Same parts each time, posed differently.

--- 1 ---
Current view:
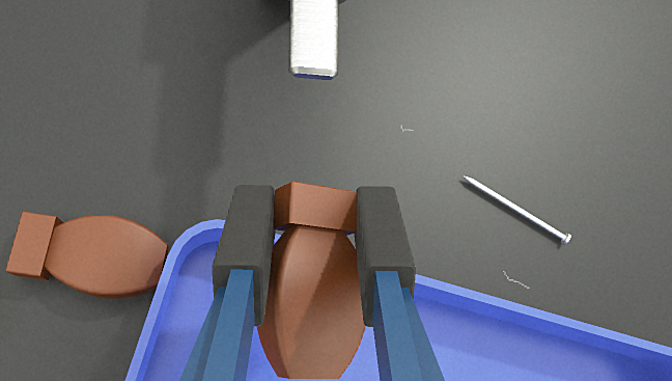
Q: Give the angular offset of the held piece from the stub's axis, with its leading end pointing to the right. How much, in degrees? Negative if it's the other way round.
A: 2

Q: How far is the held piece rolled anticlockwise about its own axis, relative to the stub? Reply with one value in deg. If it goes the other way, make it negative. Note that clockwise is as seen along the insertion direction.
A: -18

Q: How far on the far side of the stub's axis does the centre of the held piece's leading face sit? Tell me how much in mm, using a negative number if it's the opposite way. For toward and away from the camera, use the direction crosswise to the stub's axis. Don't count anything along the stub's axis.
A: 1.0
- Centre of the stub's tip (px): (313, 76)
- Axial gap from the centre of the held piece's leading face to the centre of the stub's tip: 29.0 mm

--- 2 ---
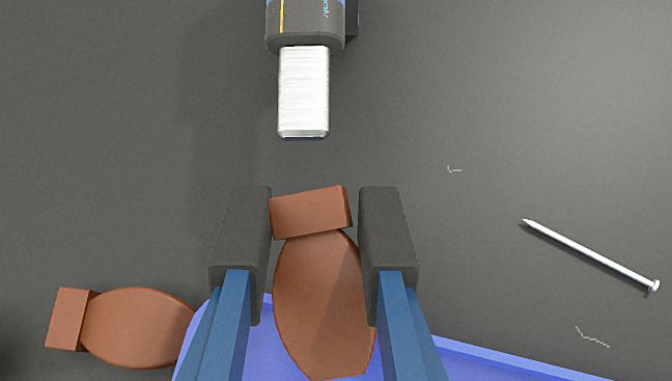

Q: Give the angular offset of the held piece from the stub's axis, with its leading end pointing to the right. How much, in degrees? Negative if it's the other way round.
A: -11

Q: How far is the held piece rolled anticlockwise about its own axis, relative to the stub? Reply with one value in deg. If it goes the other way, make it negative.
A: 6

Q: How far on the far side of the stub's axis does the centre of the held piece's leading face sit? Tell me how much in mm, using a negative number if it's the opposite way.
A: 7.6
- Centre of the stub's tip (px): (303, 138)
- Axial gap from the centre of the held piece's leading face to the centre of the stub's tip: 10.7 mm

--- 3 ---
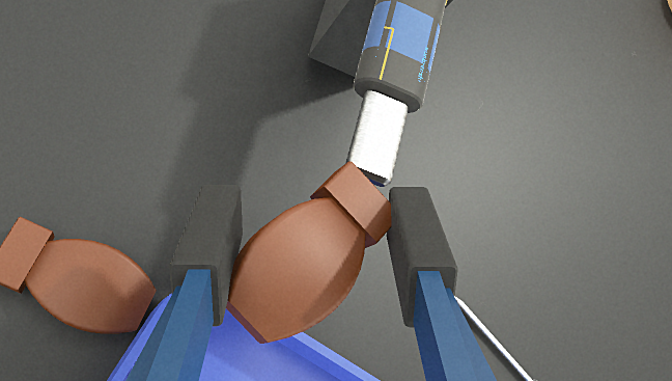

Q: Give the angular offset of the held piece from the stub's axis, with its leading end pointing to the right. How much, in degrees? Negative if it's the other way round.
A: 26

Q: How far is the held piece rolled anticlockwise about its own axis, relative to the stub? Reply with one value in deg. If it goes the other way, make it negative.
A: 0

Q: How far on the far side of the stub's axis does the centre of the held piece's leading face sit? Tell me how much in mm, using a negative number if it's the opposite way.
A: -3.6
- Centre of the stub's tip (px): (366, 179)
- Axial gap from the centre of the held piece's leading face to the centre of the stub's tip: 4.6 mm

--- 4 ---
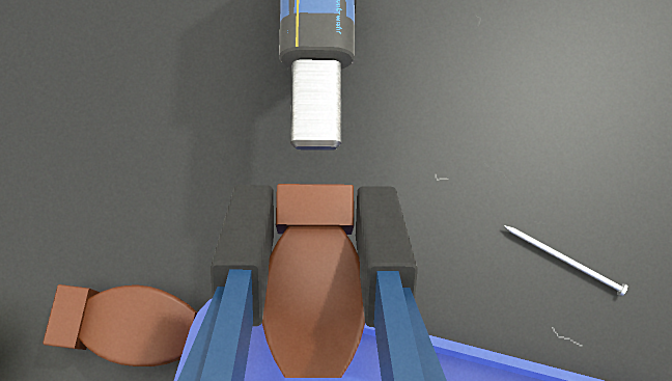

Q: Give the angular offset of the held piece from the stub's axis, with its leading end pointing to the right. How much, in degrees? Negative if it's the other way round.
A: 0

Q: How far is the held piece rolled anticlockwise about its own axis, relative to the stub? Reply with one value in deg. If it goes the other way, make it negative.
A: 0

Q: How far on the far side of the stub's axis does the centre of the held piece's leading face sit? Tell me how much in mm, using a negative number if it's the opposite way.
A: 0.0
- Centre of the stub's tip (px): (315, 148)
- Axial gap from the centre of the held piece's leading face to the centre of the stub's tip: 10.6 mm

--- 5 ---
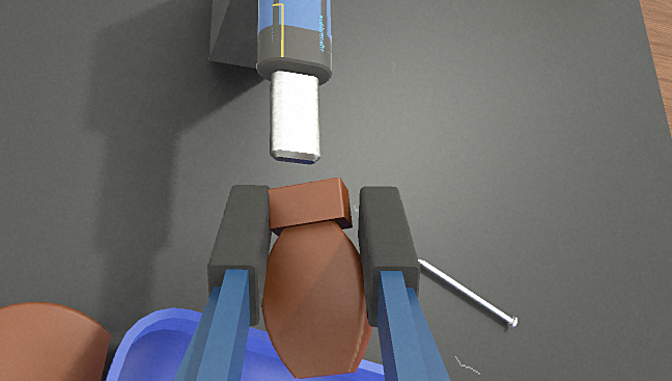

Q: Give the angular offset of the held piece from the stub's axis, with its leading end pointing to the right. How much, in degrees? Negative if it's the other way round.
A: -4

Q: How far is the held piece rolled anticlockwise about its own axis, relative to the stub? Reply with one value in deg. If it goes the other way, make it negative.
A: 33

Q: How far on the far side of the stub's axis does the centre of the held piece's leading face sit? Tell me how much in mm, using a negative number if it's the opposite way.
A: 1.9
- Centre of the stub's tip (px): (295, 160)
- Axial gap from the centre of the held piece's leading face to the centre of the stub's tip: 6.6 mm
